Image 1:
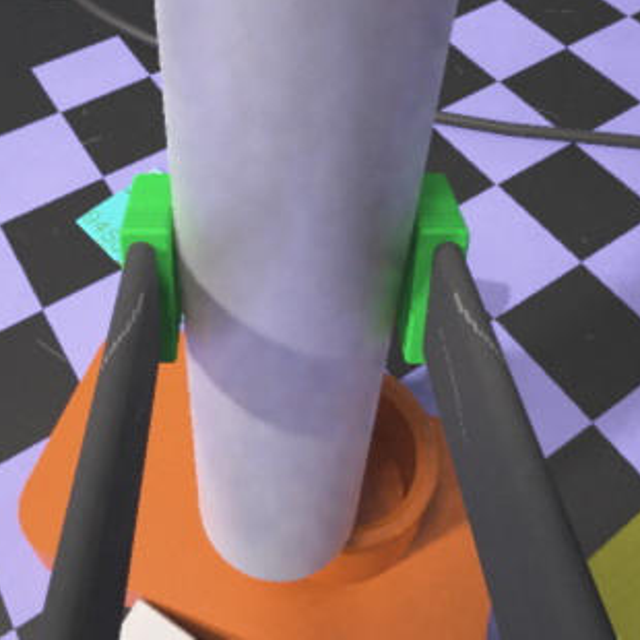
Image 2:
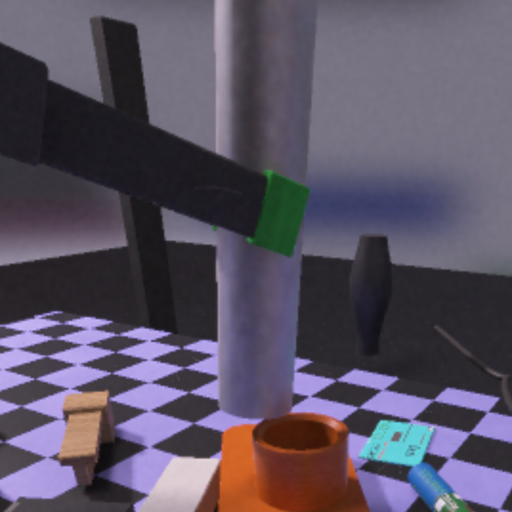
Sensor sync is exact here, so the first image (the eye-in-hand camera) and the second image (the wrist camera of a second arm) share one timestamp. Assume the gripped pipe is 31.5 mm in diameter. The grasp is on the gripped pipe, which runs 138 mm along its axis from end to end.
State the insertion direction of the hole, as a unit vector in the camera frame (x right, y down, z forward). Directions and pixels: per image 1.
[0.00, 0.69, 0.72]
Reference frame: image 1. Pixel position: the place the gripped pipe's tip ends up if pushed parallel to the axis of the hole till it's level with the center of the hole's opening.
(276, 511)
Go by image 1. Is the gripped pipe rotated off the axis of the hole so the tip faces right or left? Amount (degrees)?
Right, 1 deg
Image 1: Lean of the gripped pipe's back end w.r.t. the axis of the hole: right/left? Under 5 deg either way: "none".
none
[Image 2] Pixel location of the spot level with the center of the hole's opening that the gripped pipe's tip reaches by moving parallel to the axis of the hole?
(256, 423)
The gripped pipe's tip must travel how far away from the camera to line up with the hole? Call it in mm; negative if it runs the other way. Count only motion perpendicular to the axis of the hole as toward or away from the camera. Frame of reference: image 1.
16.8
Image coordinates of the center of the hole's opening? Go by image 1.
(344, 444)
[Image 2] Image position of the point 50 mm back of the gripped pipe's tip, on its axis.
(258, 282)
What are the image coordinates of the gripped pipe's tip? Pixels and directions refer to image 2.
(255, 405)
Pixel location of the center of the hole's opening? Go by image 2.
(300, 431)
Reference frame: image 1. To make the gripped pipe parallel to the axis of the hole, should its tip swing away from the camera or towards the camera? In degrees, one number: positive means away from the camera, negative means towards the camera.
5
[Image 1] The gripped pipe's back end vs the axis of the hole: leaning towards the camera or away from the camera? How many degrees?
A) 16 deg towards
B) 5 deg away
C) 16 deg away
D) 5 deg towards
B
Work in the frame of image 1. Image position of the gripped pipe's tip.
(277, 497)
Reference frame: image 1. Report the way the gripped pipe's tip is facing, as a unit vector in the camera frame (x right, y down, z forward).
[0.00, 0.75, 0.66]
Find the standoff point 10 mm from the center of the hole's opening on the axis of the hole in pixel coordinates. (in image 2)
(300, 409)
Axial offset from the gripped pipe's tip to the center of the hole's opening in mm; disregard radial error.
8.5 mm
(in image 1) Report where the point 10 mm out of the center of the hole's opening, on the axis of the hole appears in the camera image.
(348, 425)
